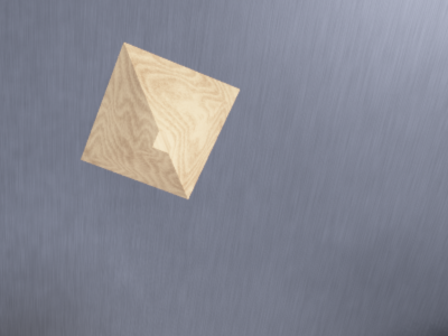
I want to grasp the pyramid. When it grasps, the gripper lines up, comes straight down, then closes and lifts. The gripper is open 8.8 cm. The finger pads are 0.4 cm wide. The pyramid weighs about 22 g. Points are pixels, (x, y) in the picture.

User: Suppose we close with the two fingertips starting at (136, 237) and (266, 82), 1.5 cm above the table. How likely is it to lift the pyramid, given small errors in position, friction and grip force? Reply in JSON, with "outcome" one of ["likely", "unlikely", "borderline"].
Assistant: {"outcome": "unlikely"}
